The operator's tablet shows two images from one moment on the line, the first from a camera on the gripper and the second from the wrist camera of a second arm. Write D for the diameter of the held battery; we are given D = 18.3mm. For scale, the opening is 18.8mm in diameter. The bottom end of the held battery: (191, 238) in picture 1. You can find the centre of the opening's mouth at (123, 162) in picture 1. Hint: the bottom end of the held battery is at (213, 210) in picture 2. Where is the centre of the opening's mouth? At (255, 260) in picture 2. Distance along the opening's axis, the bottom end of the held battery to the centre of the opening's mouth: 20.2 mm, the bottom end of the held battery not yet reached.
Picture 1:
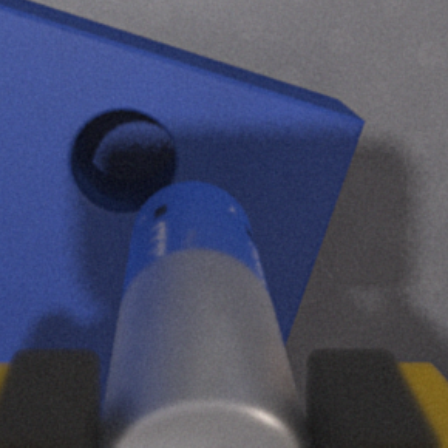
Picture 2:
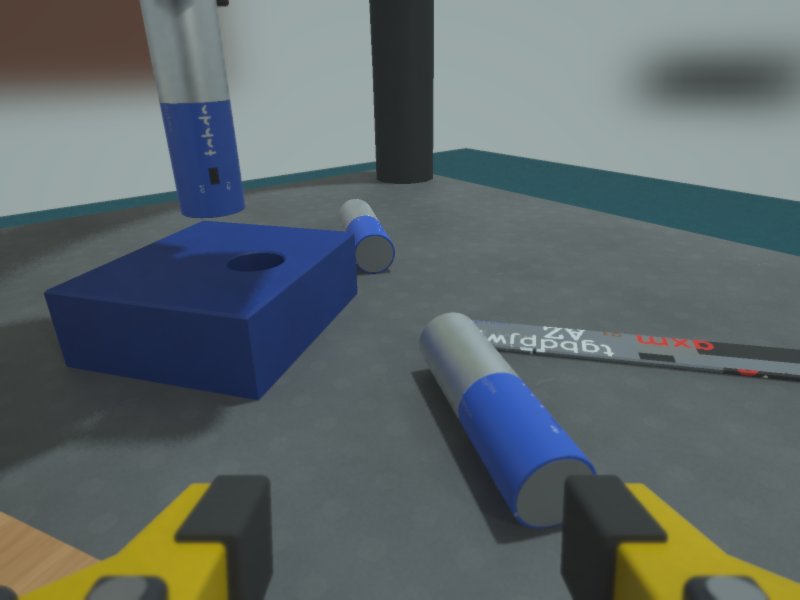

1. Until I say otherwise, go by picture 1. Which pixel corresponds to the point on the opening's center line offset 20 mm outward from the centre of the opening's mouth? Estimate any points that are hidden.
(114, 192)

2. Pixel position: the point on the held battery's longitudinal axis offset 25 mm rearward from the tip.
(195, 304)

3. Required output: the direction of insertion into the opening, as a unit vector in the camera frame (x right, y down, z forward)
[0.00, -0.13, 0.99]

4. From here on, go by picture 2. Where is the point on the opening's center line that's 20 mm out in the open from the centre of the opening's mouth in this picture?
(247, 201)

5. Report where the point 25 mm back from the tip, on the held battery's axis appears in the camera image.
(199, 122)

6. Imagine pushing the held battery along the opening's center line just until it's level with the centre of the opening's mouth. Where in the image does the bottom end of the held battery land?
(224, 274)

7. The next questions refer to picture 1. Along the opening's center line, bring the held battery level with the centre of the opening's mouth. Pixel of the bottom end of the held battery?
(189, 202)

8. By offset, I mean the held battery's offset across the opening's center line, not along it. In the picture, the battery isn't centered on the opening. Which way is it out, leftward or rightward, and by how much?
Rightward, 12 mm

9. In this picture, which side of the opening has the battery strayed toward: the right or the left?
It has strayed toward the right.

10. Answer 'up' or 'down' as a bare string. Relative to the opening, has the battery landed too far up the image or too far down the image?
down
